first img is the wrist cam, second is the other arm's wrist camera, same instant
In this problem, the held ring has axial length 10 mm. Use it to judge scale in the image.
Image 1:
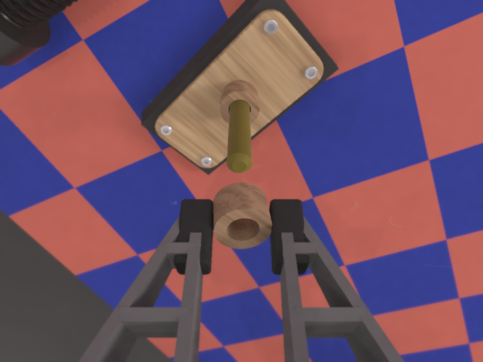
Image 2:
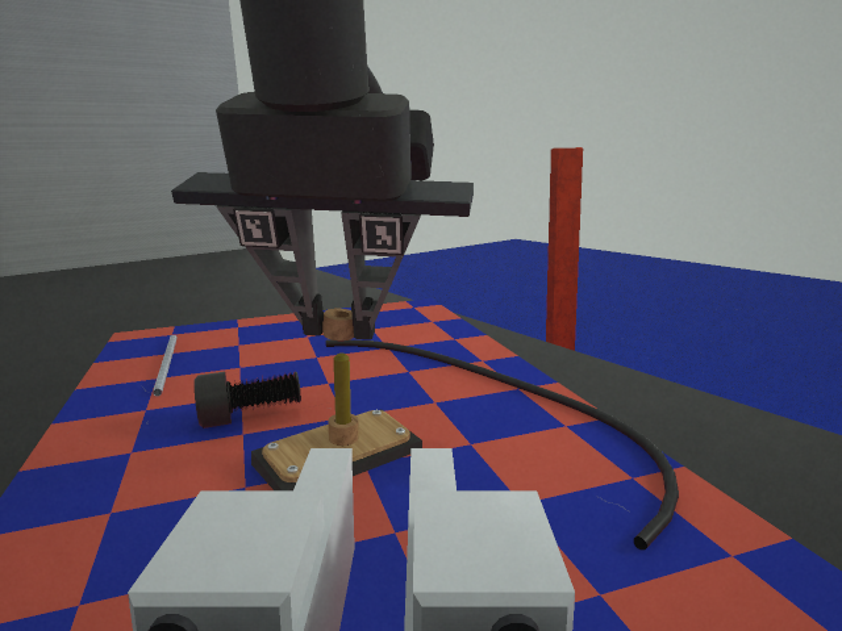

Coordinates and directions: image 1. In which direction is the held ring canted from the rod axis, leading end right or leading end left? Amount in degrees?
Left, 5°
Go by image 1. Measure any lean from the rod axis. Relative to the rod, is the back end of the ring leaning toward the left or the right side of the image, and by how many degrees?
Toward the right side, 5 degrees
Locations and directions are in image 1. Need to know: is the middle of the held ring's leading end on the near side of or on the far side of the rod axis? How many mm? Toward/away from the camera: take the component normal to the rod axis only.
Far side, 3.7 mm
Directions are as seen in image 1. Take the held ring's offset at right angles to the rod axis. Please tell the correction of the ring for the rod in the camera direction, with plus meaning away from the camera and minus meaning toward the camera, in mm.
-3.7 mm
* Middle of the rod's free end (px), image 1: (239, 166)
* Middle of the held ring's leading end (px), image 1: (239, 202)
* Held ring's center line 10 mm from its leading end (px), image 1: (243, 228)
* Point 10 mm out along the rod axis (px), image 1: (239, 188)
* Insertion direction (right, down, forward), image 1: [0.00, -0.64, 0.77]
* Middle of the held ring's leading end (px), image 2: (339, 334)
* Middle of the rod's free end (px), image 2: (341, 354)
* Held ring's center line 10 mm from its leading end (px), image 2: (340, 315)
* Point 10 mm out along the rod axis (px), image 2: (340, 335)
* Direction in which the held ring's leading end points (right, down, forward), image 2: [-0.11, 0.93, 0.35]
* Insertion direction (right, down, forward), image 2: [-0.02, 0.94, 0.34]
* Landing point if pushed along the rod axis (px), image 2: (339, 357)
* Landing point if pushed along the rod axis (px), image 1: (240, 176)
